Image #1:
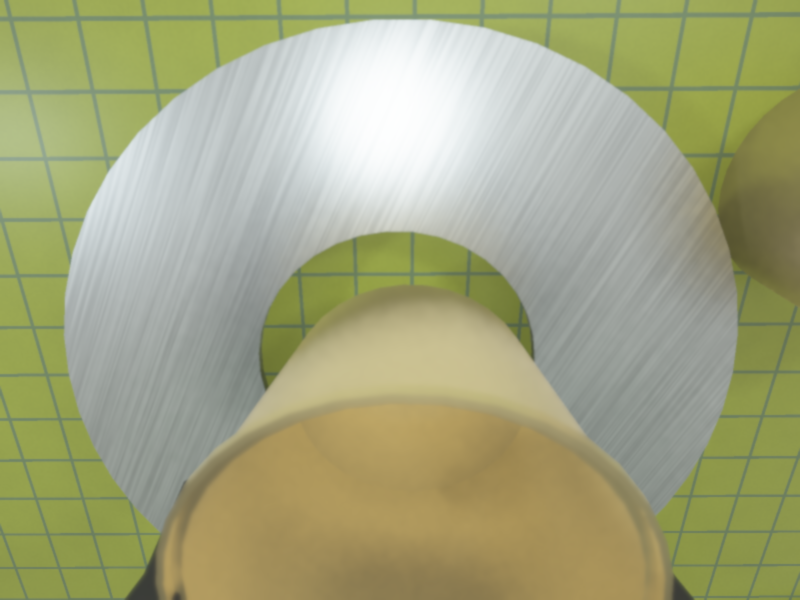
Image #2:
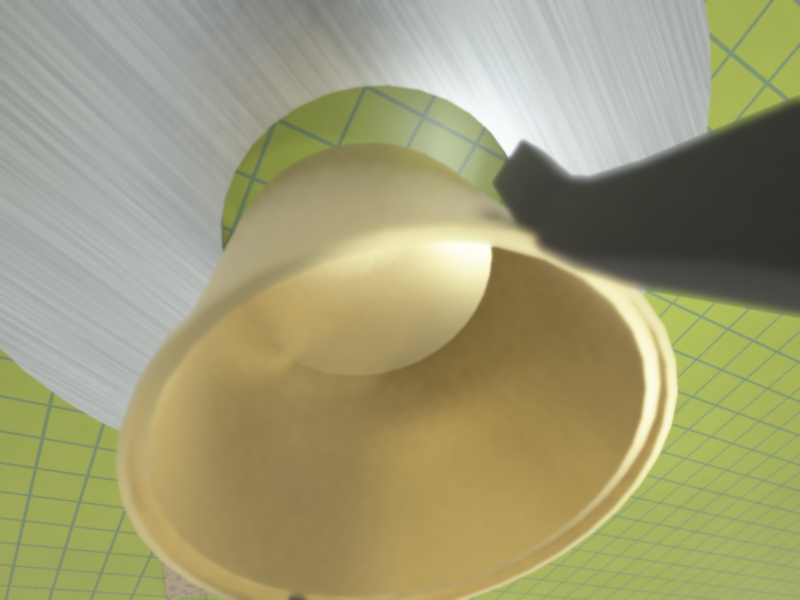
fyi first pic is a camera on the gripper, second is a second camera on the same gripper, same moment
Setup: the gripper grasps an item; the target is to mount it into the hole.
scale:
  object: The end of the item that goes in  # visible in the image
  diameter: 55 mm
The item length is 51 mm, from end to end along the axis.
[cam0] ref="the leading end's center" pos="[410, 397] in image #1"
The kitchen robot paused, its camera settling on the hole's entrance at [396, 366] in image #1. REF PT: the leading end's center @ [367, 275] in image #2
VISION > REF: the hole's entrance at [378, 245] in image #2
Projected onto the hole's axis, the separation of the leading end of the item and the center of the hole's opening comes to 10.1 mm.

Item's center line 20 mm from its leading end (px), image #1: [409, 455]
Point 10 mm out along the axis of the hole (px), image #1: [397, 387]
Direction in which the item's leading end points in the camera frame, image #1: [0.04, -0.37, 0.93]
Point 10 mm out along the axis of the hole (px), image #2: [384, 268]
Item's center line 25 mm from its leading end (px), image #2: [384, 348]
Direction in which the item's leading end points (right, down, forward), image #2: [-0.16, -0.53, 0.83]
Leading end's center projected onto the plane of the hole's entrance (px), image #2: [362, 252]
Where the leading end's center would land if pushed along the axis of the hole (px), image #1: [408, 375]
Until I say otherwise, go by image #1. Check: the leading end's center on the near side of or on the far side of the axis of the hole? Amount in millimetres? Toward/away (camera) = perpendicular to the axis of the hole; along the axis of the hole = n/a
2.7 mm to the far side
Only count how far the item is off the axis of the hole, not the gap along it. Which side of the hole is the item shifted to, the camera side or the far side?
The far side, 2.7 mm.
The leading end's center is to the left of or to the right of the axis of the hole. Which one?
Right
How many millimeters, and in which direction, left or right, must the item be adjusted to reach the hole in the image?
2.9 mm, left
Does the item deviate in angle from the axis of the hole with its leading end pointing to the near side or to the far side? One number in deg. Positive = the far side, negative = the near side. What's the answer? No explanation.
-1.0
